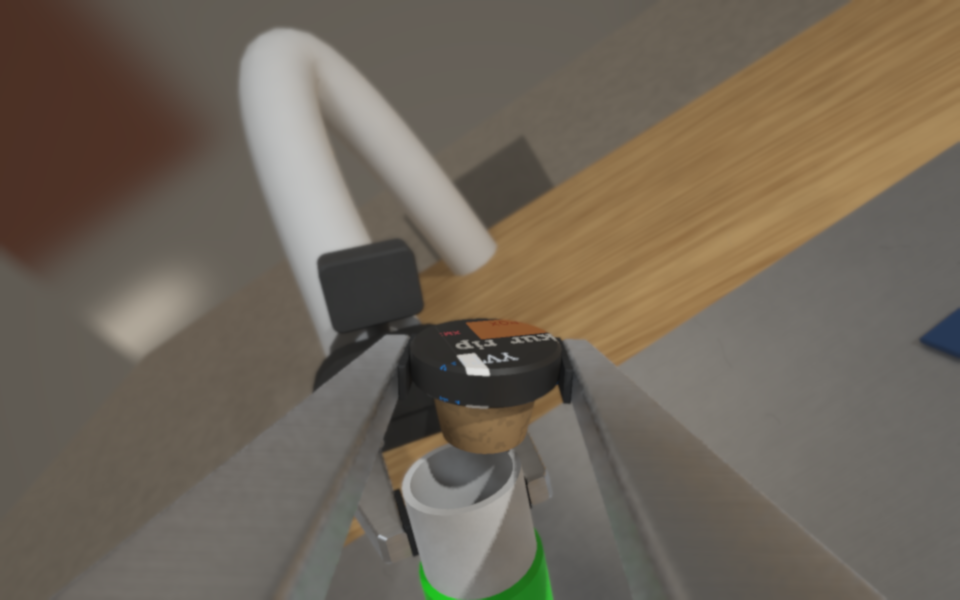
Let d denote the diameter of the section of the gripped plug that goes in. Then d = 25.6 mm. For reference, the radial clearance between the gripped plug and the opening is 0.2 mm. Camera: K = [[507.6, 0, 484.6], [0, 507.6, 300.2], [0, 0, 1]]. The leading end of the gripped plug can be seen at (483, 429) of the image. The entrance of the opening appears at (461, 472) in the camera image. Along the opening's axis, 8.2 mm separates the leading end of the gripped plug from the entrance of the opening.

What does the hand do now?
Swing the gripped plug's back end 12 degrees left, pivoting on its leading end. Shift the gripped plug 8 mm left and 3 mm towards the camera. Then push it straight in.
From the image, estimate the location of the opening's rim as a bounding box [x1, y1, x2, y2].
[410, 442, 513, 509]
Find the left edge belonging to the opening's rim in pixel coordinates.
(409, 485)
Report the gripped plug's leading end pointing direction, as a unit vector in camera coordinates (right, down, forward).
[-0.02, 0.96, 0.28]
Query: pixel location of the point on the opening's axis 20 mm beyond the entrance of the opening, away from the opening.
(444, 401)
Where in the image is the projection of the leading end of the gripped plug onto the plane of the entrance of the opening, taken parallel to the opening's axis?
(489, 457)
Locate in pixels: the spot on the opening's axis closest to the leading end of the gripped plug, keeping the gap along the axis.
(454, 444)
